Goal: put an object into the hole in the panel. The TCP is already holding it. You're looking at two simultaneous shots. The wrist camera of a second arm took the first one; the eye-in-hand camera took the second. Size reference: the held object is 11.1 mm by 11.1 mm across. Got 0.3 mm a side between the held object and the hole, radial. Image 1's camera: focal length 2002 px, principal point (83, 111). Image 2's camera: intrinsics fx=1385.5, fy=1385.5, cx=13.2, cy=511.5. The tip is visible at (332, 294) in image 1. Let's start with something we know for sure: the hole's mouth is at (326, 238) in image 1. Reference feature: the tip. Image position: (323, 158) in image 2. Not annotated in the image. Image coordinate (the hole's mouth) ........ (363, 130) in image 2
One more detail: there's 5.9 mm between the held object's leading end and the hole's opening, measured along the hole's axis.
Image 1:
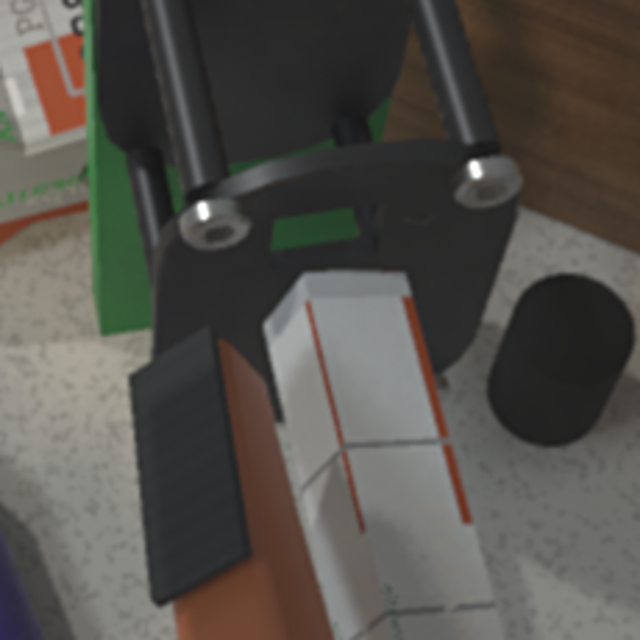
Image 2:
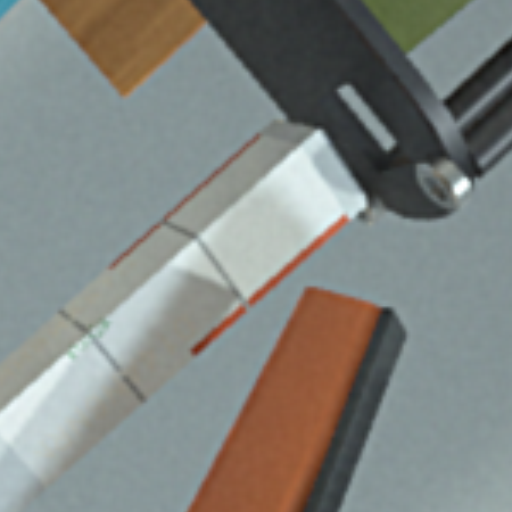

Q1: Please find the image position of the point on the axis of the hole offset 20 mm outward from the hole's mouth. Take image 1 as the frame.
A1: (372, 418)
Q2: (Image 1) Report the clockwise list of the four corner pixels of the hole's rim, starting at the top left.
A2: (274, 219), (388, 202), (376, 255), (267, 272)
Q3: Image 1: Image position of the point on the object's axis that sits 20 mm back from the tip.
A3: (379, 481)
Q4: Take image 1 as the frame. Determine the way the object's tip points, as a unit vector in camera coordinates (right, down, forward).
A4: [-0.16, -0.85, 0.50]
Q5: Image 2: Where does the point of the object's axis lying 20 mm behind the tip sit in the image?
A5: (194, 273)
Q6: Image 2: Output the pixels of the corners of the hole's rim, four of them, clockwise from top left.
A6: (317, 99), (348, 84), (412, 163), (378, 172)
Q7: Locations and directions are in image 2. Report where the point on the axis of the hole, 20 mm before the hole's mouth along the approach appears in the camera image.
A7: (236, 247)
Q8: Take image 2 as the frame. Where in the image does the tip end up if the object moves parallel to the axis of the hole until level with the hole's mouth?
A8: (361, 123)
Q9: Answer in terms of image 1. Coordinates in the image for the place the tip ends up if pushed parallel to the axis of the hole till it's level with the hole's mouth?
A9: (319, 243)
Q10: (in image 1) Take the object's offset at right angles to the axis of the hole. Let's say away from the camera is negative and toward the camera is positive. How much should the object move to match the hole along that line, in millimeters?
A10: +1 mm
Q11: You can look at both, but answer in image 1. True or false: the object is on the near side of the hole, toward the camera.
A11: False
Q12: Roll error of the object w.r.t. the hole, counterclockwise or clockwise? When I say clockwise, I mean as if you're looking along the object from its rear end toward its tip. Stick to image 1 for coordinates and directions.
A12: clockwise
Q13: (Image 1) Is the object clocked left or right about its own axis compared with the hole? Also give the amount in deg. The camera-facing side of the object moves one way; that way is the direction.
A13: 17° right
